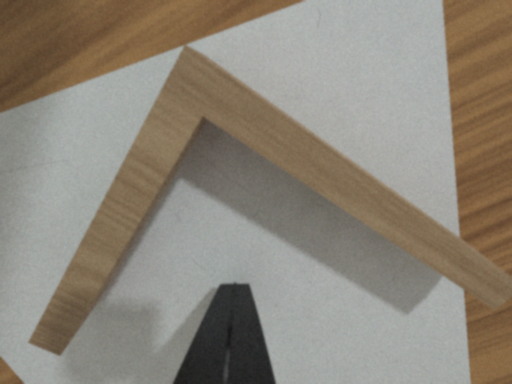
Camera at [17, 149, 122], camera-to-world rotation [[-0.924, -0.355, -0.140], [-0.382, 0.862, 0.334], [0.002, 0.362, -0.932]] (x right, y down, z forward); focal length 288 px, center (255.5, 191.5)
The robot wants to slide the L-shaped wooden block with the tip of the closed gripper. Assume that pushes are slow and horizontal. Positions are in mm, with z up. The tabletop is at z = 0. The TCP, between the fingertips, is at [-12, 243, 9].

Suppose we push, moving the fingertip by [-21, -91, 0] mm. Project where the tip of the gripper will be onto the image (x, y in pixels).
[368, 138]

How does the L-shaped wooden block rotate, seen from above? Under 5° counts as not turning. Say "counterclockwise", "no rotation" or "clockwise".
counterclockwise
